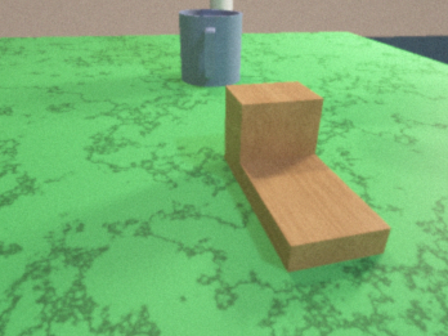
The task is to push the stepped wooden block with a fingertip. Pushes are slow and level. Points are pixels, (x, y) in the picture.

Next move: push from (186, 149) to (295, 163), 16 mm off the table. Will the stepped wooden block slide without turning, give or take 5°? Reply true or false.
false
